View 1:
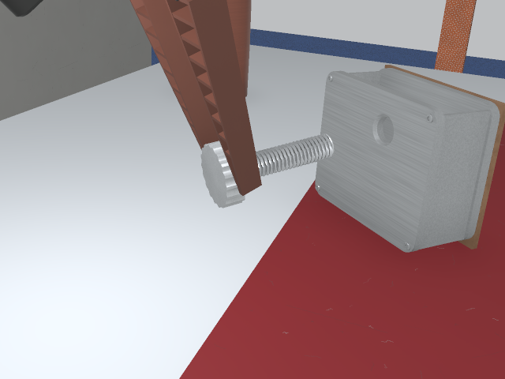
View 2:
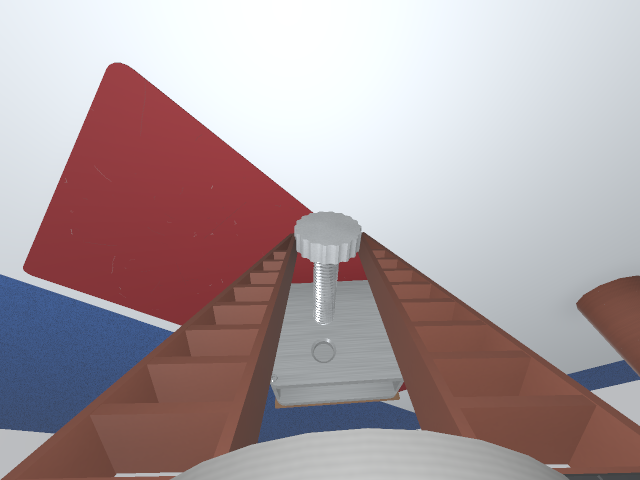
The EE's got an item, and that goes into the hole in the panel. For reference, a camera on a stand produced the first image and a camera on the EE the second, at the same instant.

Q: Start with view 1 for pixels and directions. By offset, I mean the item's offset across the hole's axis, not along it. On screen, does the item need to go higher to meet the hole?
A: Yes
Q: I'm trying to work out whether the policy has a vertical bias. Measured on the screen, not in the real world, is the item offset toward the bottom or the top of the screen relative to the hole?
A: Bottom
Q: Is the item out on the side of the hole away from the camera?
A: Yes
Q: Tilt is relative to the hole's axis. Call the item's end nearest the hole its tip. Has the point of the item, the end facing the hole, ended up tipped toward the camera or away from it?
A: Toward the camera
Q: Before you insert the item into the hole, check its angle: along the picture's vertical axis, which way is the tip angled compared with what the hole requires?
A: Up
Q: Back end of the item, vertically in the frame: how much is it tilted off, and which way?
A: 7°, down
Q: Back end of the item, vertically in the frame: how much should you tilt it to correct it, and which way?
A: 7°, up
